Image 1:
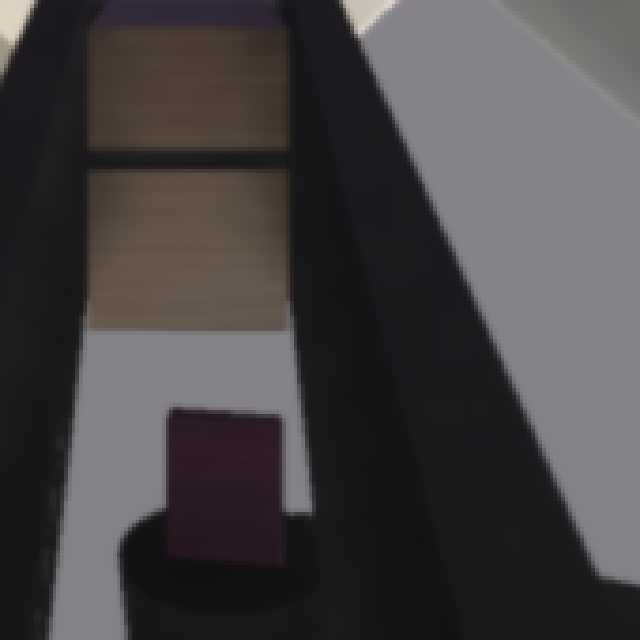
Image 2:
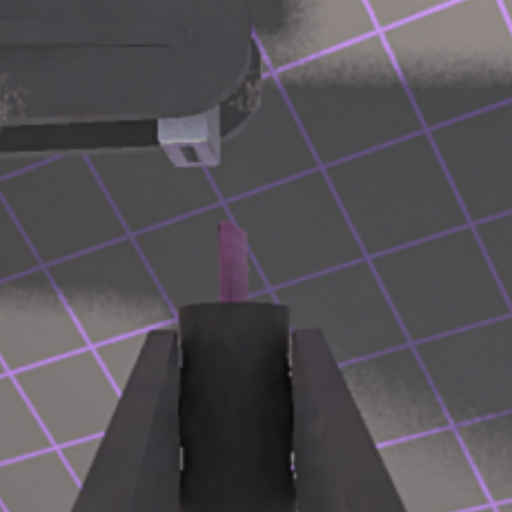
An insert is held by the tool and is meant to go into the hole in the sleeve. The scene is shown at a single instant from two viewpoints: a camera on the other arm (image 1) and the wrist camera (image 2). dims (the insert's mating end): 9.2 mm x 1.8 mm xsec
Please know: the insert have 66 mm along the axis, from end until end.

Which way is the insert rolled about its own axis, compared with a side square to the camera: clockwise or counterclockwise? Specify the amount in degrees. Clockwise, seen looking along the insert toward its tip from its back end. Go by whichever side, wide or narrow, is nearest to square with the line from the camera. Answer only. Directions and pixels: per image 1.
7° counterclockwise

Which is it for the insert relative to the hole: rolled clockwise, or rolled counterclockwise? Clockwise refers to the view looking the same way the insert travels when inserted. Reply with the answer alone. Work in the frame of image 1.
Counterclockwise

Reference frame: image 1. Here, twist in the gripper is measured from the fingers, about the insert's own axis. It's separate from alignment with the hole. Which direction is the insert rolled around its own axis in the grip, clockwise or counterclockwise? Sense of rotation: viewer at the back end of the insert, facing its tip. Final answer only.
Counterclockwise

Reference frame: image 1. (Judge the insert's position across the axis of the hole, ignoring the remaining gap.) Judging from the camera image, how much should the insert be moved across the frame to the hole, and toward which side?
2.8 mm toward the left

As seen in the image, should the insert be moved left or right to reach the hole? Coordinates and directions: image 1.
Left

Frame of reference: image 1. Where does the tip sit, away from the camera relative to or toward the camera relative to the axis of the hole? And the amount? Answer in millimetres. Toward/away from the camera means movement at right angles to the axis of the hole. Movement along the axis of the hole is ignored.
6.3 mm away

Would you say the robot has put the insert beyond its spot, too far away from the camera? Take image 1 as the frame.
Yes
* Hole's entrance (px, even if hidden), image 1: [188, 312]
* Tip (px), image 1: [225, 416]
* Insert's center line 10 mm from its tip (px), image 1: [225, 542]
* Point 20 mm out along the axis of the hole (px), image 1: [188, 576]
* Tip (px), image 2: [233, 227]
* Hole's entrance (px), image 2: [190, 154]
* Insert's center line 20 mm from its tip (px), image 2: [235, 380]
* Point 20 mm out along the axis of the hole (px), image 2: [190, 297]
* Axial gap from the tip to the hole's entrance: 11.1 mm
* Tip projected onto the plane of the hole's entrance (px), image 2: [231, 147]
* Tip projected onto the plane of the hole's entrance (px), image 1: [225, 275]

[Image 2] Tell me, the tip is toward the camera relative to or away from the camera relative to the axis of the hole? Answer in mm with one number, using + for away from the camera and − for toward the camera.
-3.6

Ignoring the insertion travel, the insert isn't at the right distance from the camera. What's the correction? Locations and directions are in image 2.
Move it farther from the camera.
